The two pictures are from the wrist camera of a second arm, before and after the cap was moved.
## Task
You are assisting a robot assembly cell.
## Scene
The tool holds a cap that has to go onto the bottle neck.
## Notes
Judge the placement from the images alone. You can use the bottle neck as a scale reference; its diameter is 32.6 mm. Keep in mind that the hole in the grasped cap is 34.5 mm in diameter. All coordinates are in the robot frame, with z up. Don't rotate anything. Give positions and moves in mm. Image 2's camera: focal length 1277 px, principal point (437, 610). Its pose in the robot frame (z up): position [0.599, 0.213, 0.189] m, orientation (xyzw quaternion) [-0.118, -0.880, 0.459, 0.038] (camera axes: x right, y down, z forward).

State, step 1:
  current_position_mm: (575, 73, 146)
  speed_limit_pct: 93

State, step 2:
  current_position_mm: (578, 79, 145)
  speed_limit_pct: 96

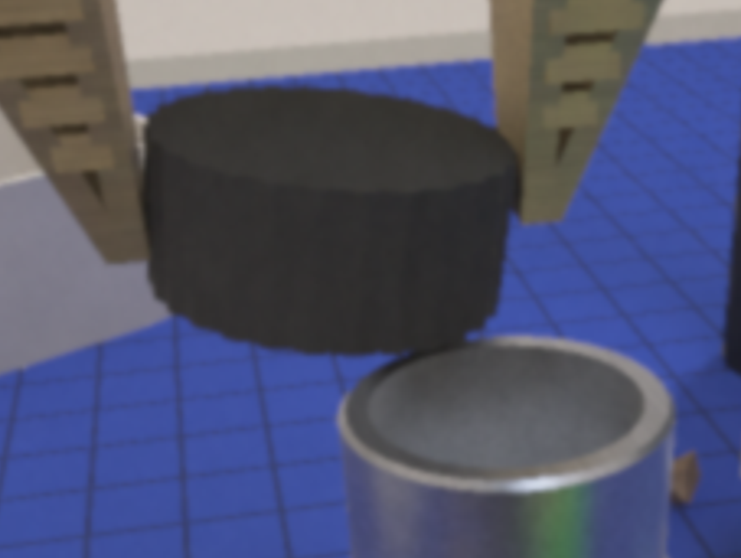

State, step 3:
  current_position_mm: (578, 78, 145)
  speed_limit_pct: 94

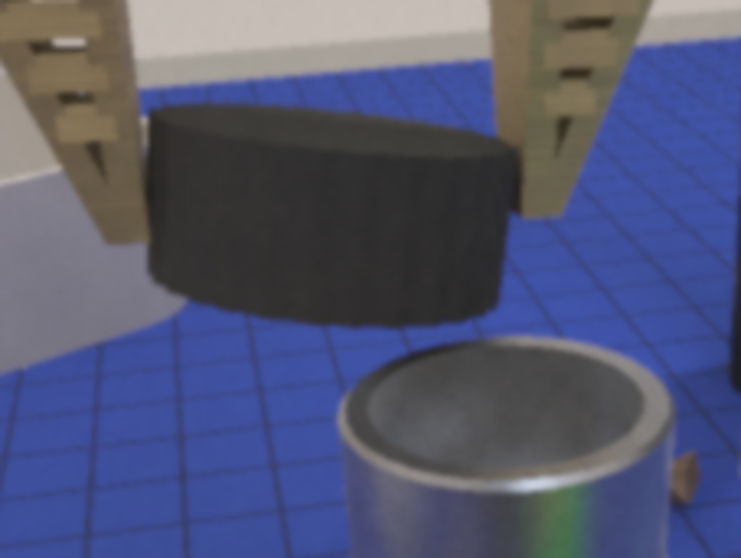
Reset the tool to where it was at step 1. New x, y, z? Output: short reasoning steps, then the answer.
Now at (578, 78, 145)
Move by (-3, -5, 1)
x: 578 - 3 = 575
y: 78 - 5 = 73
z: 145 + 1 = 146
So: (575, 73, 146)

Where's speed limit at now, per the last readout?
94%
